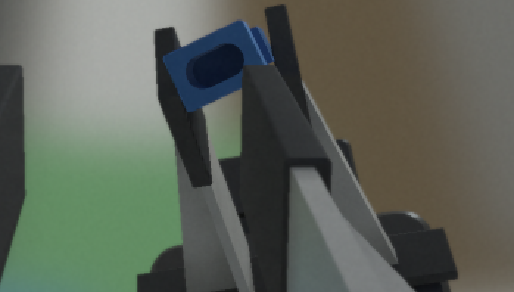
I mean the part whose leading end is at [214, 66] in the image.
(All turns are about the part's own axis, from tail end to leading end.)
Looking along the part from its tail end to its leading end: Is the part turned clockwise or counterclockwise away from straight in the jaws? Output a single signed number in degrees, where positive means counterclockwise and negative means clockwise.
-14
